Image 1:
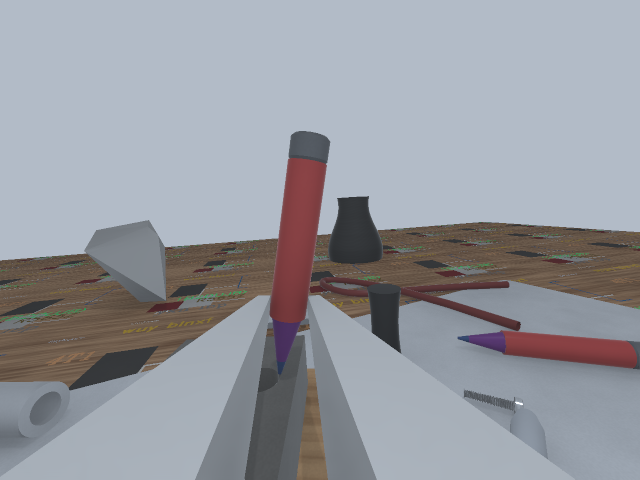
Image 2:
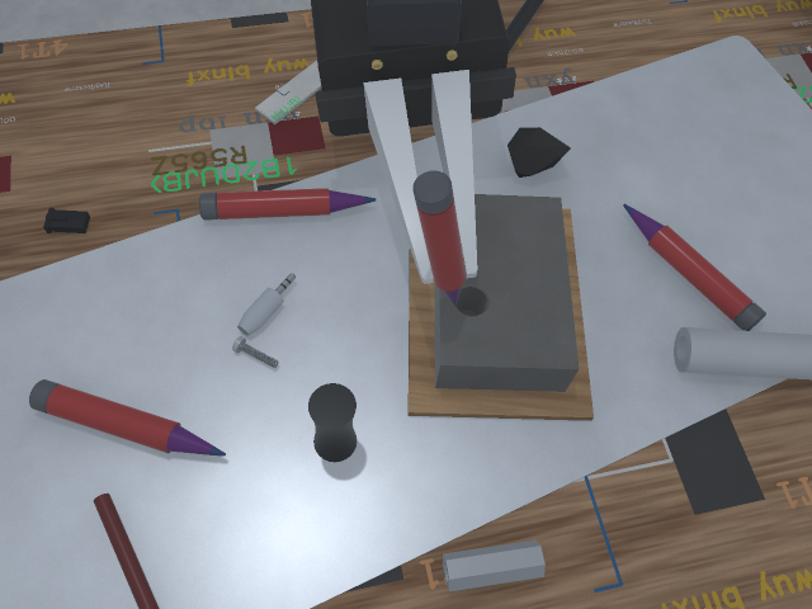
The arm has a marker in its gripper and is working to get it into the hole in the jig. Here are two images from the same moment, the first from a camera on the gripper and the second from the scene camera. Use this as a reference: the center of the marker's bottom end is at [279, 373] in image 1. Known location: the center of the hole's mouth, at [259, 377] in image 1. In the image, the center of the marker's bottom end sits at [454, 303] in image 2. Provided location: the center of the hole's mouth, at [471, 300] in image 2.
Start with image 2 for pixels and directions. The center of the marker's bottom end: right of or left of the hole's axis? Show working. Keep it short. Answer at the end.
Leading end at [454, 303], hole at [471, 300]
Gap along the axis ≈ 0.2 mm
Pushed straight in, it lands at [454, 303]
Its miss has a component of 15.3 px left
Scale that way ≈ 2.23 px/mm
Offset = 15.3 / 2.23 = 6.9 mm
Answer: Left
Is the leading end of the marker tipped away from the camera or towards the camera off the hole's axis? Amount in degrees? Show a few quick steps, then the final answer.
Leading end at [454, 303]
50 mm back along its center line: [443, 244]
If it were straight, that would be at [468, 242]
The difference has a component of 6.0 px towards the camera
At about 2.14 px/mm, that's 6.0 / 2.14 = 2.8 mm
Its top leans asin(2.8 / 50) = 3° that way, so its leading end points away from the camera
Answer: 3° away
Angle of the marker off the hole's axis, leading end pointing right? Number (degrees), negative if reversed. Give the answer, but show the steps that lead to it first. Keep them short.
Leading end at [454, 303]
50 mm back along its center line: [443, 244]
If it were straight, that would be at [468, 242]
The difference has a component of 24.3 px left
At about 2.56 px/mm, that's 24.3 / 2.56 = 9.5 mm
Its top leans asin(9.5 / 50) = 11° that way, so its leading end points right
Answer: 11
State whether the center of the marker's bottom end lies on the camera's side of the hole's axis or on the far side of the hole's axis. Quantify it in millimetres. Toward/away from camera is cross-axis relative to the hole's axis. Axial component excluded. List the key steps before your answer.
Image 2: leading end at [454, 303], hole at [471, 300]
Image 1: leading end at [279, 373], hole at [259, 377]
Let g be the gap along the axis, d the offset away from image 2's camera, and s the offset to the right in image 2
s ≈ -6.8 mm
In image 2 it looks -3.2 mm out along the axis: 0.49 g + 0.87 d + 0.02 s = -3.2
In image 1 it looks 0.0 mm out along the axis: 0.84 g - 0.47 d + 0.29 s = 0.0
Solving: g = 0.3 mm, d = -3.7 mm
Answer: 3.7 mm to the camera's side
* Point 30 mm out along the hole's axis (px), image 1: [251, 302]
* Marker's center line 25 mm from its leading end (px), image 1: [287, 312]
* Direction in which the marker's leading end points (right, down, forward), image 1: [-0.14, 0.98, 0.13]
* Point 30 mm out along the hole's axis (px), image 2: [480, 265]
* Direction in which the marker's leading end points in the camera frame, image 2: [0.15, 0.46, 0.87]
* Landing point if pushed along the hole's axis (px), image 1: [279, 373]
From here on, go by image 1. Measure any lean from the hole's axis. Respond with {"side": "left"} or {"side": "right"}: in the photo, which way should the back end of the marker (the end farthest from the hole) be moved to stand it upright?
{"side": "left"}
